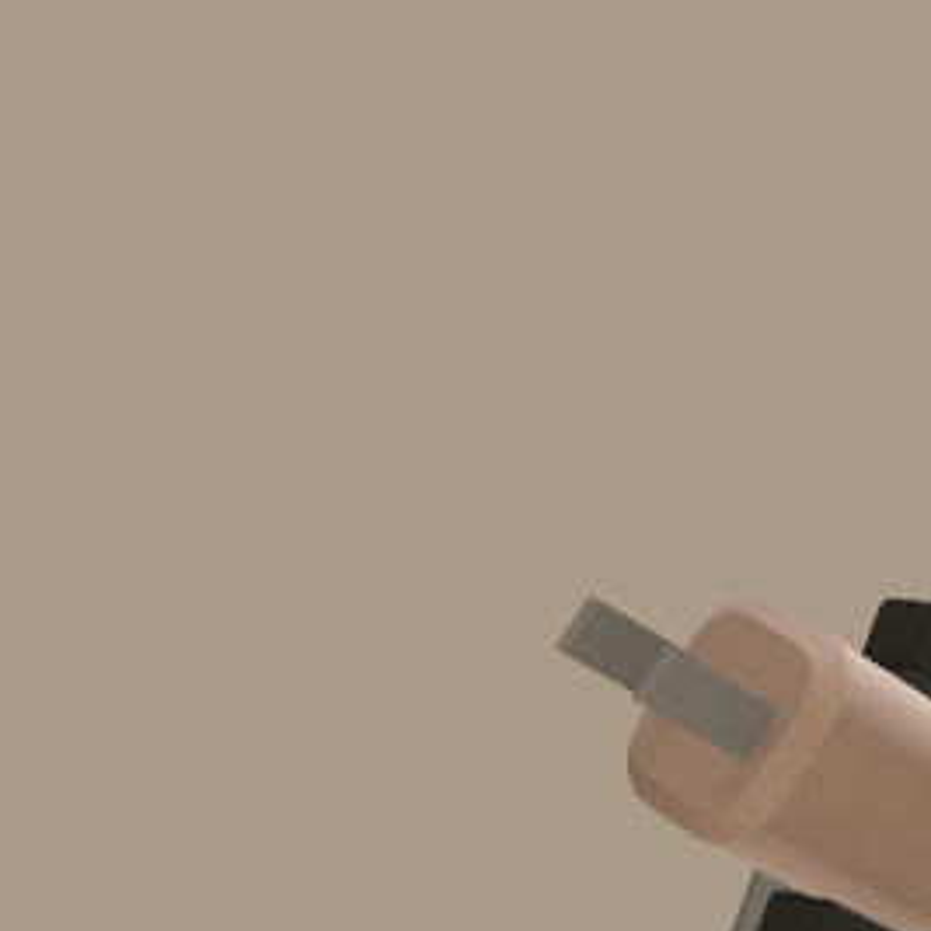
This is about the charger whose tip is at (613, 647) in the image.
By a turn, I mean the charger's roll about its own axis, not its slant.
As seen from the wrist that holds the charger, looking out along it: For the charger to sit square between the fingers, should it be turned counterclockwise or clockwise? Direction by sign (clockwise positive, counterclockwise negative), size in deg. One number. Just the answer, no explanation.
17

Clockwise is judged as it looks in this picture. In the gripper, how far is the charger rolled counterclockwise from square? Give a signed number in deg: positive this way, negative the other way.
-17

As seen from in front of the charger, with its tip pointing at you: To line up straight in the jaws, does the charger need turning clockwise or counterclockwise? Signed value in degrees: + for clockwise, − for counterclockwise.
-17
